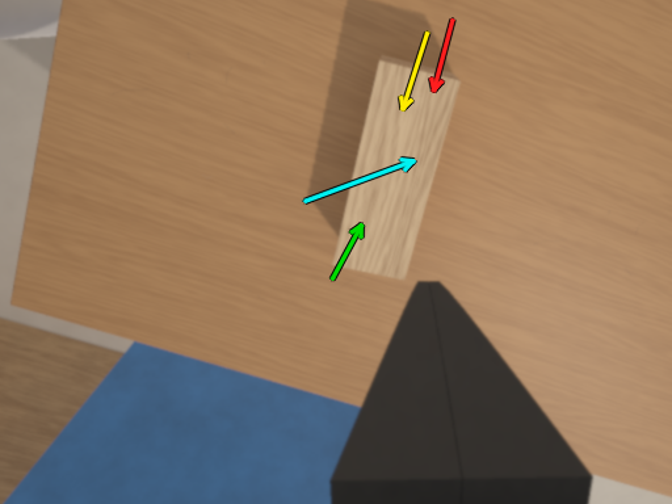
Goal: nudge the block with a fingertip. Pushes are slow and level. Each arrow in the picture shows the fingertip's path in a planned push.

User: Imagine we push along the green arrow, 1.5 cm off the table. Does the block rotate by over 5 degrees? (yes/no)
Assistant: no
